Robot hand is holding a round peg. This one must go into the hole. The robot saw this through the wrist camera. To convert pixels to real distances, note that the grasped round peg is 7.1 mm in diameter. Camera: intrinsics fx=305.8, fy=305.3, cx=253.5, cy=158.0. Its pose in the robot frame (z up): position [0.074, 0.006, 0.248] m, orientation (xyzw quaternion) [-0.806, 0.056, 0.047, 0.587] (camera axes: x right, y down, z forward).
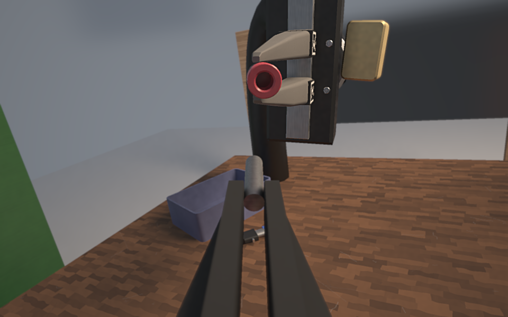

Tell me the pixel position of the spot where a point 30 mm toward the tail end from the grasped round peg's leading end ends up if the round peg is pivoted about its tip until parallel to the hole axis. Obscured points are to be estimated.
(257, 193)
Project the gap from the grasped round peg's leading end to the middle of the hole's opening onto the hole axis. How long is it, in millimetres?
Hard to tell from nearly end-on: probably 0 to 12 mm. A side view would settle it.
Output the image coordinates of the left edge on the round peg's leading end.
(245, 162)
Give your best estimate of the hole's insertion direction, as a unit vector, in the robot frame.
[0.00, 1.00, 0.02]
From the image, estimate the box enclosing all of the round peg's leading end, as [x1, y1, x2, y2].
[245, 155, 262, 170]
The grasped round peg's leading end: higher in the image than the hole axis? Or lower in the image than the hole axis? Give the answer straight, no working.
lower
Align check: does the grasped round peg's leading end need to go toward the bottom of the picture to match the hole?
no
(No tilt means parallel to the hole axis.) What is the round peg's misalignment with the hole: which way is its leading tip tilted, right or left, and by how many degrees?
Right, 2 degrees
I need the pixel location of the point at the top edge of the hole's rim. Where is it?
(264, 71)
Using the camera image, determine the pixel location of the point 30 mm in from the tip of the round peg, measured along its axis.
(253, 202)
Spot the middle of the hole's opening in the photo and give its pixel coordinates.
(264, 81)
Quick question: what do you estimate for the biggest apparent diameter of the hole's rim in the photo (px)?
19 px
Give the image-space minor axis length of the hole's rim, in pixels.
18 px
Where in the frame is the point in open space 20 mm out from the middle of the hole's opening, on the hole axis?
(268, 86)
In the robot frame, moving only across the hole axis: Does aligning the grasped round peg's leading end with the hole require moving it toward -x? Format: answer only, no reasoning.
no
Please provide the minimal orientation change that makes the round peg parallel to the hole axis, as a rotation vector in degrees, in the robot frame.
[-7, 0, 3]
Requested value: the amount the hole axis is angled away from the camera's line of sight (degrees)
6°
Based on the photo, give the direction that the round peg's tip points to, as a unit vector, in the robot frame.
[0.05, 0.99, 0.13]
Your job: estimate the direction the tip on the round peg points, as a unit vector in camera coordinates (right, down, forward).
[0.00, -0.43, 0.90]
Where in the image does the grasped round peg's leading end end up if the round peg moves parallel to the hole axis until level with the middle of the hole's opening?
(253, 160)
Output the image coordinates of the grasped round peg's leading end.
(253, 163)
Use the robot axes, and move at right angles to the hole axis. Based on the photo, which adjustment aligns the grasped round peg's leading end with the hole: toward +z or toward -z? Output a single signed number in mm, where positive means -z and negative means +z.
-32.5
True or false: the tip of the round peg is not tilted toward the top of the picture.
False
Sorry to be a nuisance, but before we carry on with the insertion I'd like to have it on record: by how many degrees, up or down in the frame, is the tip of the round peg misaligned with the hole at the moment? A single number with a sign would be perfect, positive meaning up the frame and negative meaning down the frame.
+7°
